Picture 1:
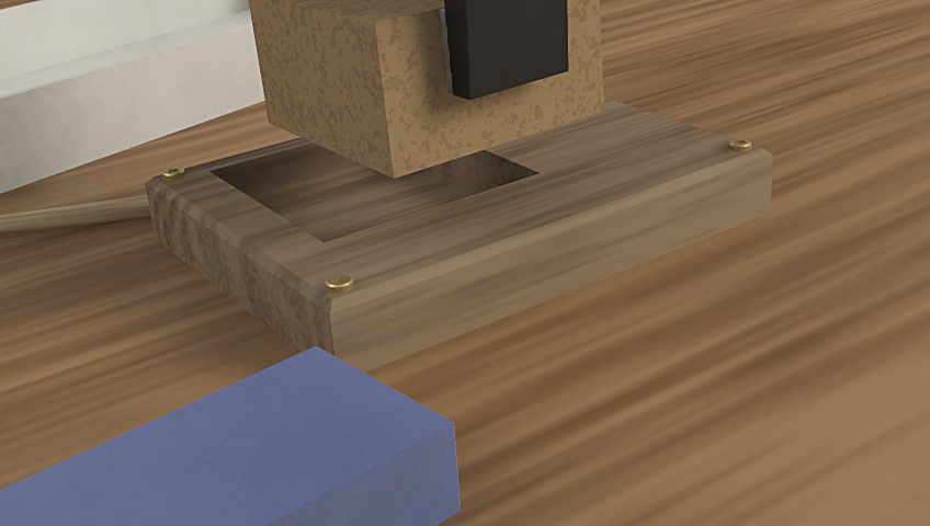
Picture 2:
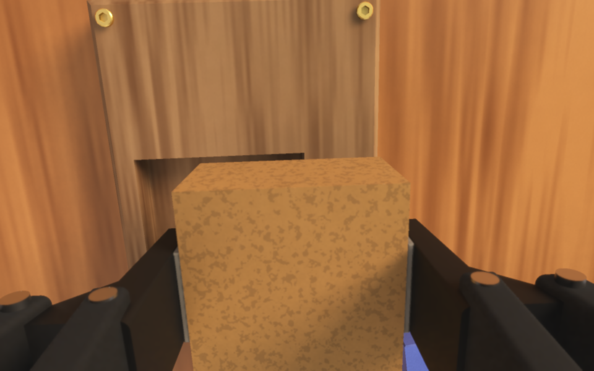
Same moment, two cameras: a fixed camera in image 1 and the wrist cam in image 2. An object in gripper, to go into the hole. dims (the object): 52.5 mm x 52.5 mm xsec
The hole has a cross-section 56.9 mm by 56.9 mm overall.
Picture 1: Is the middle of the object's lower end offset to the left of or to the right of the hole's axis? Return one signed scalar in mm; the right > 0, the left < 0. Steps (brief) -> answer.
Leading end at (431, 117), hole at (370, 172)
Gap along the axis ≈ 18.3 mm
Pushed straight in, it lands at (437, 195)
Its miss has a component of 64.8 px to the right
Scale that way ≈ 4.37 px/mm
Offset = 64.8 / 4.37 = 14.8 mm
Final answer: 14.8

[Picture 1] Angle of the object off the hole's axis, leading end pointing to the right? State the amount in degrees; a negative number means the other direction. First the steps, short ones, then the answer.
Leading end at (431, 117)
20 mm back along its center line: (422, 25)
If it were straight, that would be at (425, 26)
The difference has a component of 2.9 px to the left
At about 4.78 px/mm, that's 2.9 / 4.78 = 0.6 mm
Its back end leans asin(0.6 / 20) = 2° that way, so its leading end points to the right
Final answer: 2

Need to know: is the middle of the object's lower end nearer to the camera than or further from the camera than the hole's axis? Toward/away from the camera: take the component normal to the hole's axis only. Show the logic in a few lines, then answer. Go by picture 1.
Picture 1: leading end at (431, 117), hole at (370, 172)
Picture 2: leading end at (293, 243), hole at (226, 235)
Let g be the gap along the axis, d the offset away from picture 1's camera, and s the offset to the right in picture 1
s ≈ 14.8 mm
In picture 1 it looks 10.6 mm out along the axis: 0.94 g + 0.35 d - 0.01 s = 10.6
In picture 2 it looks 20.4 mm across the axis (right is positive): -0.98 d + 0.17 s = 20.4
Solving: g = 18.2 mm, d = -18.2 mm
Final answer: Nearer

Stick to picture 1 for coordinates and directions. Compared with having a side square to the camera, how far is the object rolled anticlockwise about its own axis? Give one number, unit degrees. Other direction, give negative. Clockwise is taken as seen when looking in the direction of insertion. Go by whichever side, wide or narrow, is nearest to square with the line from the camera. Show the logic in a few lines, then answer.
Across its leading end, its midline runs from (326, 148) to (527, 88)
Square to the camera, that would run from (310, 129) to (552, 104)
So it's rolled about 32° anticlockwise
Final answer: 32

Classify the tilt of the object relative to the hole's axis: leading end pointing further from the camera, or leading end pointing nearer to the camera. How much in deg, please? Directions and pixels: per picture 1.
Nearer, 1°
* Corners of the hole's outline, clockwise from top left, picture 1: (208, 171), (406, 117), (540, 173), (324, 243)
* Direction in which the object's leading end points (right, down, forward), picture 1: [0.09, 0.91, 0.41]
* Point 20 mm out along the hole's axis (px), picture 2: (218, 259)
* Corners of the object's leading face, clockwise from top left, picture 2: (200, 163), (380, 156), (376, 313), (216, 320)
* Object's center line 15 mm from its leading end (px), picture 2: (294, 265)
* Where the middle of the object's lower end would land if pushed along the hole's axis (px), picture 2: (291, 222)
